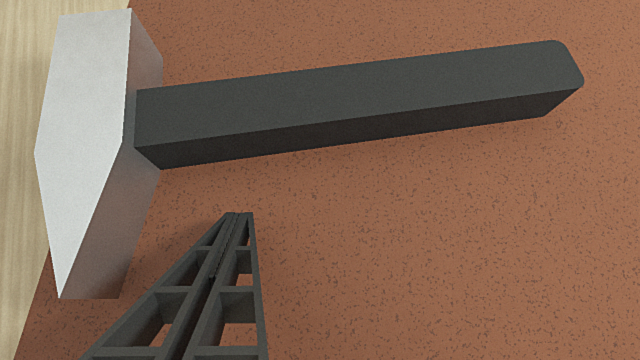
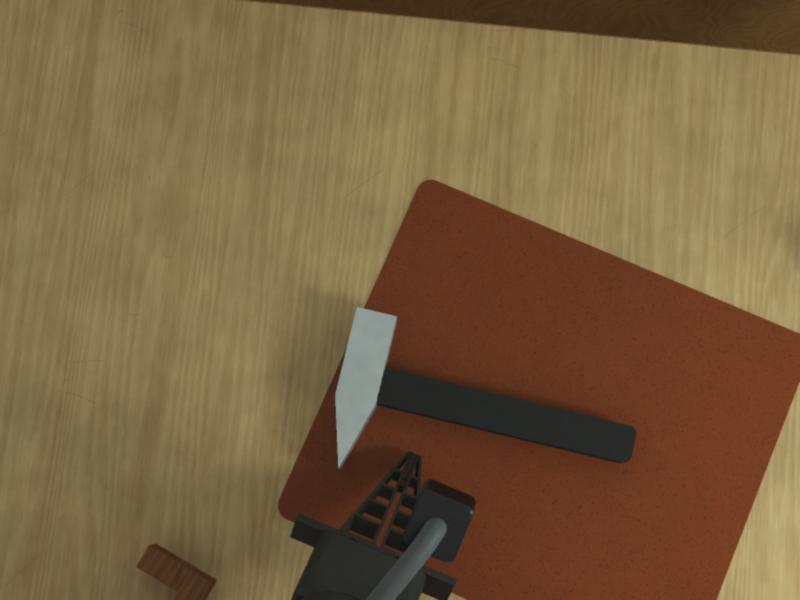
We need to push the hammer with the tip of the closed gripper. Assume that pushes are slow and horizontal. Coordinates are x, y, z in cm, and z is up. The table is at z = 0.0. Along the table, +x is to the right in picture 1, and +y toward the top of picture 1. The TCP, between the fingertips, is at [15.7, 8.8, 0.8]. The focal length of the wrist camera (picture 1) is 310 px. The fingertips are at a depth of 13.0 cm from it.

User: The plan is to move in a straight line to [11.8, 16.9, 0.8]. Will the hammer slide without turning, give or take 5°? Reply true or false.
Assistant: false

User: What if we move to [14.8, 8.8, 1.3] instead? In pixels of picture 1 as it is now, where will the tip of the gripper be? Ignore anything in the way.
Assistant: [216, 217]

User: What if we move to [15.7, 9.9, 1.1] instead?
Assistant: [241, 192]

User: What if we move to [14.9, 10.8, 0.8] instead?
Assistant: [227, 174]
